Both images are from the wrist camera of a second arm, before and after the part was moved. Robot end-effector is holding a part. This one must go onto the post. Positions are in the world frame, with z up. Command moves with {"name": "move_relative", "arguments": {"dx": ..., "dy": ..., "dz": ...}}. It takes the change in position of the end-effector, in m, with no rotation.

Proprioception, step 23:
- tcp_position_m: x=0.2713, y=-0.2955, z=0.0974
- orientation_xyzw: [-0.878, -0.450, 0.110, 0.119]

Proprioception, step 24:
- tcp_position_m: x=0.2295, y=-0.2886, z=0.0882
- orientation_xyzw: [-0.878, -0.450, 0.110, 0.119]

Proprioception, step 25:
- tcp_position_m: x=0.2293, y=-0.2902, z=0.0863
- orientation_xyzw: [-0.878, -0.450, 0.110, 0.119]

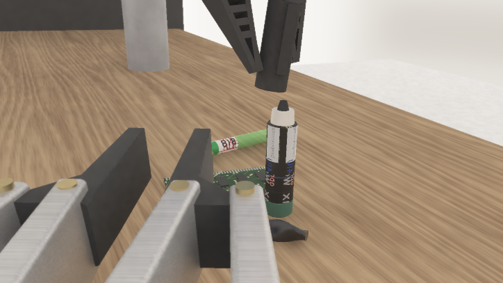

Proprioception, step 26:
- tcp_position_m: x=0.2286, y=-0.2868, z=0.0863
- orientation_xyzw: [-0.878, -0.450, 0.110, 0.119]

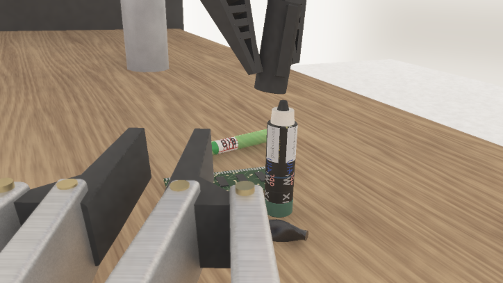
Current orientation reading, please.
[-0.878, -0.450, 0.110, 0.119]
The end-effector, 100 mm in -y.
{"name": "move_relative", "arguments": {"dx": 0.0000, "dy": -0.1000, "dz": 0.0000}}
